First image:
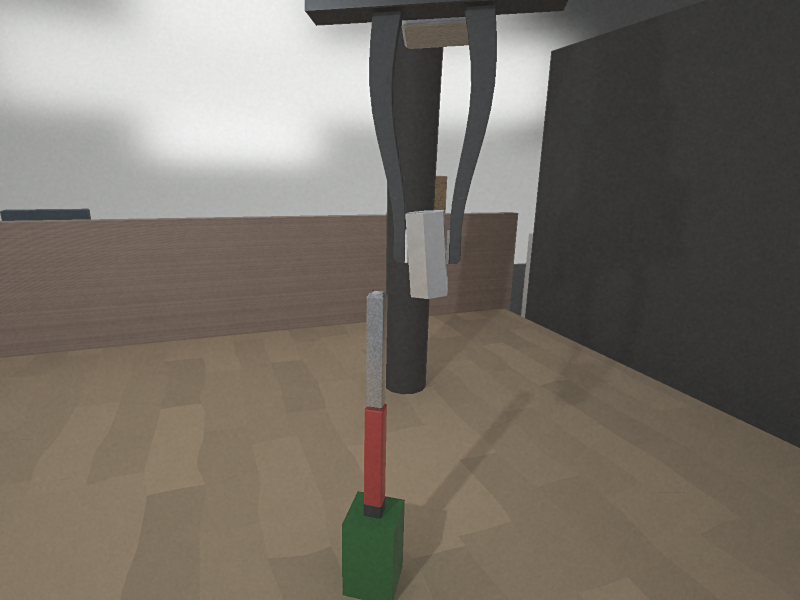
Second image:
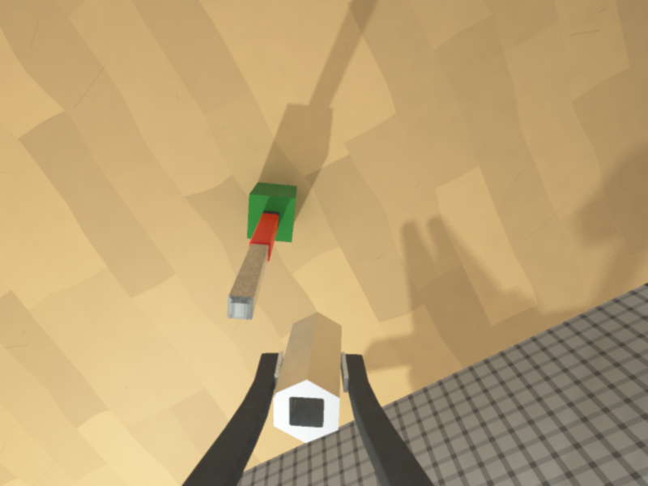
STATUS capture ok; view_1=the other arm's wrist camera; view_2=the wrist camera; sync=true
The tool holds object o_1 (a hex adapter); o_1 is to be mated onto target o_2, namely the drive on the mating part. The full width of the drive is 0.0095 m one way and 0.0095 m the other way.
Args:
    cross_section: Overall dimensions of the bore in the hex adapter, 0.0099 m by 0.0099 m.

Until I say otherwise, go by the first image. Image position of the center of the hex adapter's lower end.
(429, 294)

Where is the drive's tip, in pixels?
(377, 292)

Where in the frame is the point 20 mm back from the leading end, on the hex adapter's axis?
(427, 255)

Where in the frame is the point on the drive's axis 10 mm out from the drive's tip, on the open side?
(377, 274)

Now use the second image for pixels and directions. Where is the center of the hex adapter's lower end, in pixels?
(317, 336)

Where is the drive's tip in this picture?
(239, 310)

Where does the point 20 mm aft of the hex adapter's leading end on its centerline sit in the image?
(312, 367)

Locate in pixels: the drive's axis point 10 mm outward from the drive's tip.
(235, 323)

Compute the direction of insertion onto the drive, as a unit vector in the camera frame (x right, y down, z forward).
[-0.04, -0.31, 0.95]

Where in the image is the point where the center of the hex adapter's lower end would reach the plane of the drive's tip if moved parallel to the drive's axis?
(316, 332)

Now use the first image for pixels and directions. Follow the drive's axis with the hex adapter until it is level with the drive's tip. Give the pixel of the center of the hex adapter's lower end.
(429, 300)

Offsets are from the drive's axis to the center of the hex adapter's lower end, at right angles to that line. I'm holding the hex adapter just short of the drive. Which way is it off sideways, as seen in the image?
Right.

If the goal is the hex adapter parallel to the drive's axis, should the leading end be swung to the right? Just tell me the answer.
no

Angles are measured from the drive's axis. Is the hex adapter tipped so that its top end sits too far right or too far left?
left

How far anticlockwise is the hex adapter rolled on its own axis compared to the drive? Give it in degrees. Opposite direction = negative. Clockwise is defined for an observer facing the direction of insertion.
4

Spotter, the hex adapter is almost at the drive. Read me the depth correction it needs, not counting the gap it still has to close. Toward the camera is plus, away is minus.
-13 mm

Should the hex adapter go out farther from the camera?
Yes
